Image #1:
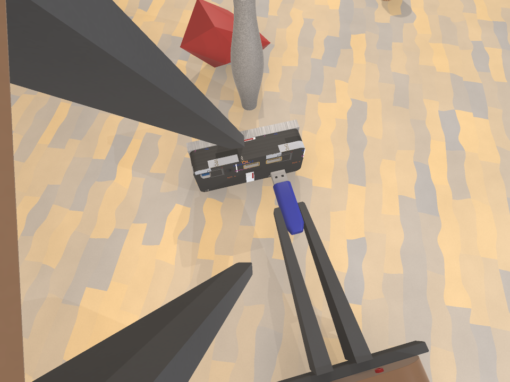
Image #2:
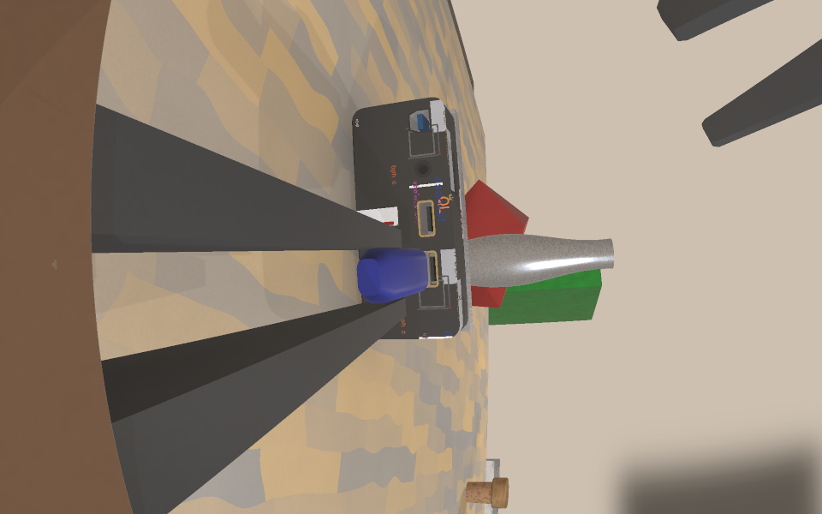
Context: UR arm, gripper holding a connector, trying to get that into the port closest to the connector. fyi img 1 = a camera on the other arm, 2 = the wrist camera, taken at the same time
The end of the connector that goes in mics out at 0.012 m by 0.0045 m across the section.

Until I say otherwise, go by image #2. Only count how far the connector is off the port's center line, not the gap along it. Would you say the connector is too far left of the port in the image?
No
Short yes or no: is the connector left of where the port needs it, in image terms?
No
